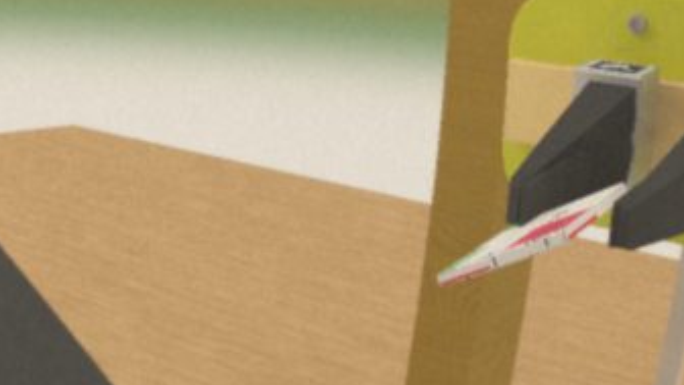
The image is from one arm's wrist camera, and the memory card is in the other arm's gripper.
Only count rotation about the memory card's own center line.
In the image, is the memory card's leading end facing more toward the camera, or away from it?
Toward

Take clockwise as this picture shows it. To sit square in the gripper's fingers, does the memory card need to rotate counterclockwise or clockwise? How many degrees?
Clockwise, 30 degrees

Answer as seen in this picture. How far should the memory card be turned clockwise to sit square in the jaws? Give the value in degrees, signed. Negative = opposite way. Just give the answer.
30
